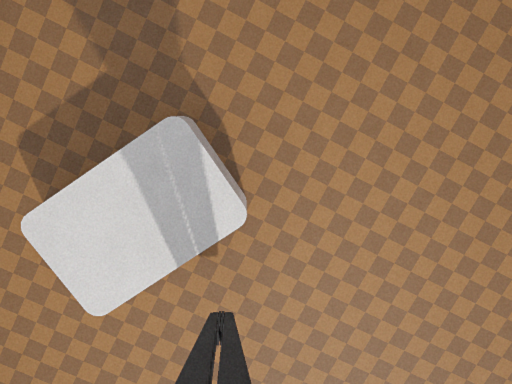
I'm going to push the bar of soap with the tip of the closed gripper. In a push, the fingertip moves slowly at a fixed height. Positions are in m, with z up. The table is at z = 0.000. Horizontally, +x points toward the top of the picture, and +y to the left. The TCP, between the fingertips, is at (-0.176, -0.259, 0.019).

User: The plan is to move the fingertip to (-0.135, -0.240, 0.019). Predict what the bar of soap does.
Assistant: It slides, and turns counterclockwise by about 15° (seen from above).
